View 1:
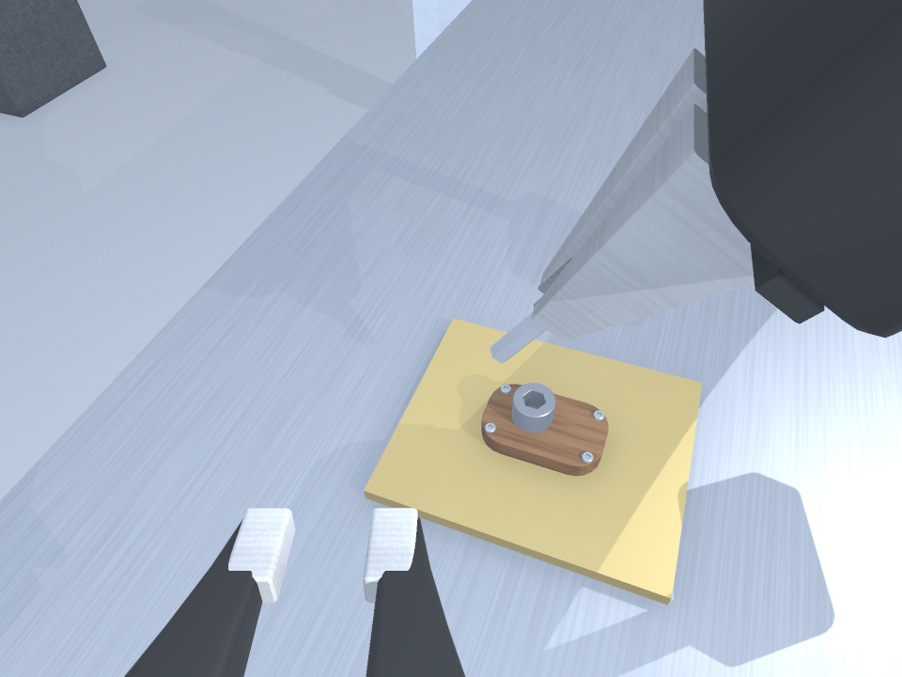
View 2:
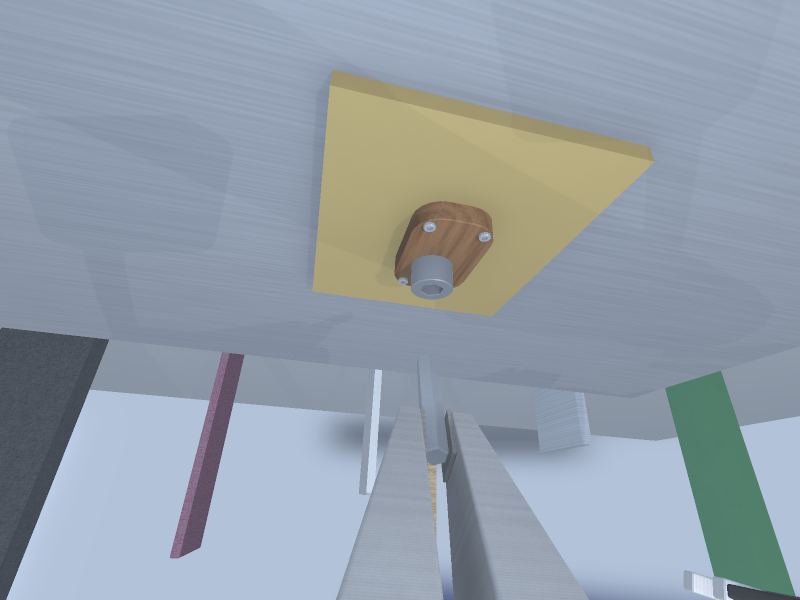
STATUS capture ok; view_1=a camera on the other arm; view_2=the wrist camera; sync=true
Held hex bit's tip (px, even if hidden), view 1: (498,354)
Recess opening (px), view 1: (534,399)
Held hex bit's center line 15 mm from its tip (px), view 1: (520,335)
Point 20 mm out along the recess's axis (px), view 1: (538,369)
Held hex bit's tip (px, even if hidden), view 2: (426,361)
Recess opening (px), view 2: (431,290)
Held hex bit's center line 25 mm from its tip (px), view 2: (430,402)
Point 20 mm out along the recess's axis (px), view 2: (431,333)
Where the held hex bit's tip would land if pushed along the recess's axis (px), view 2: (427,306)
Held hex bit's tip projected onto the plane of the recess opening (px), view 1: (496,393)

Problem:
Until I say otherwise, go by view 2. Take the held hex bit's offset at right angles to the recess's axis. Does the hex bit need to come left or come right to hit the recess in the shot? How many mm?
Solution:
Right, 2.0 mm

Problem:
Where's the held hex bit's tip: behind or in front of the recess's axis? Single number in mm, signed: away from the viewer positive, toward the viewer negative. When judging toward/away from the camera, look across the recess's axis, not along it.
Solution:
16.1

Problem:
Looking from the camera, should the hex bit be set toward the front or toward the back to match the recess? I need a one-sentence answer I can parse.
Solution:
It should be set toward the front.

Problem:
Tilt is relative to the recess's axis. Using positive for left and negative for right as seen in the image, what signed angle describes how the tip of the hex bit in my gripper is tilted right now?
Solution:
4.0°

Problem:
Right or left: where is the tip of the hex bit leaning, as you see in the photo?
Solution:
left

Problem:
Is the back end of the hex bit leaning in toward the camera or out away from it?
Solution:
toward

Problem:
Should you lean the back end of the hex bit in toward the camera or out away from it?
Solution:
away

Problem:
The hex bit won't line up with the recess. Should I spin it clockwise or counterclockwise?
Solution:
Spin it 5.1° clockwise.

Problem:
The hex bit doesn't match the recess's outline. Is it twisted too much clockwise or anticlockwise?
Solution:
anticlockwise
